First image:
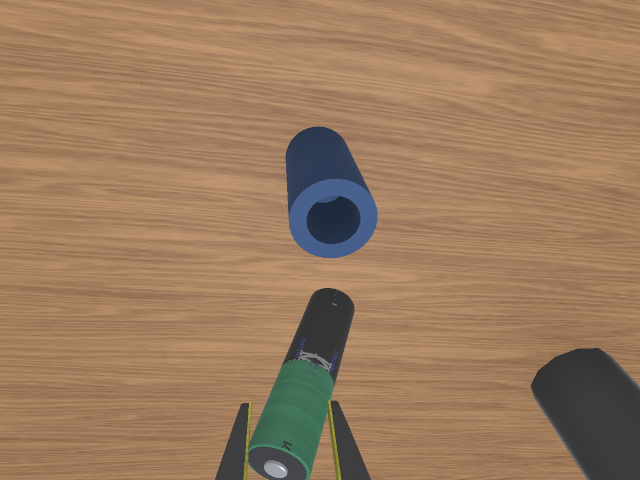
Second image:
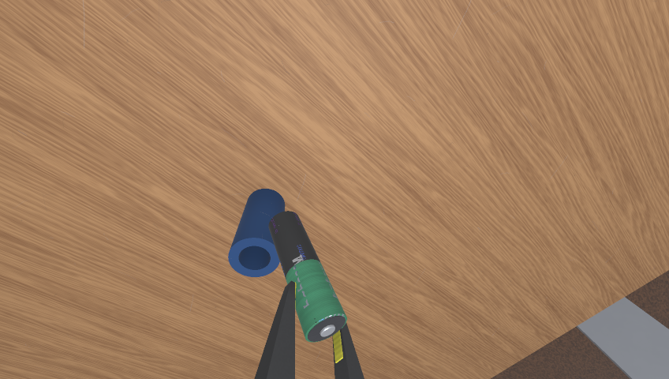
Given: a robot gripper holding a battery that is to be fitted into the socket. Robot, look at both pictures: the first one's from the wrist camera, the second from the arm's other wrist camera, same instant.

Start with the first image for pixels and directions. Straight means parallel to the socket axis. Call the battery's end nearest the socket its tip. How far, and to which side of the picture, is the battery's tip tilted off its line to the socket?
20° to the right
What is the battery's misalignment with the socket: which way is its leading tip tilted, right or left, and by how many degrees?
Right, 20 degrees
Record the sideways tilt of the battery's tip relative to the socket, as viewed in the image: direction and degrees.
Right, 20°
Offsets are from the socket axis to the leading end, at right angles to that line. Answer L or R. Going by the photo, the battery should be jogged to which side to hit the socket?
R
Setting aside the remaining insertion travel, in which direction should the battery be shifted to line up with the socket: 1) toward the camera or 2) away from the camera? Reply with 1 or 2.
1
